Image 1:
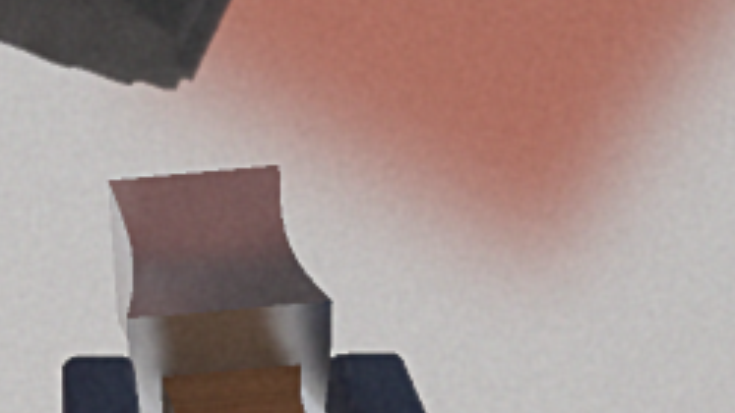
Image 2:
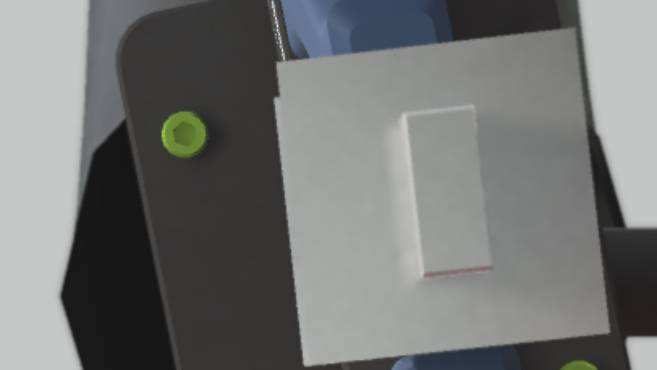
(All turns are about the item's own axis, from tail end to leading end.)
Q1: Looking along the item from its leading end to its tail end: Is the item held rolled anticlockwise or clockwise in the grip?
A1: Clockwise
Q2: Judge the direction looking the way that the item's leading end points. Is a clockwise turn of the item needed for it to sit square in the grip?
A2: Yes
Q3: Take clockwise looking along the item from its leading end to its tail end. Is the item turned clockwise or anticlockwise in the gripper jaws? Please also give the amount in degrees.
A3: Clockwise, 5°
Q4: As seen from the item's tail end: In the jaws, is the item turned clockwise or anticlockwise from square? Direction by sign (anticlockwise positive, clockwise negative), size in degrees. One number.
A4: 5
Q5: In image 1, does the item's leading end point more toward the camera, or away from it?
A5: Away
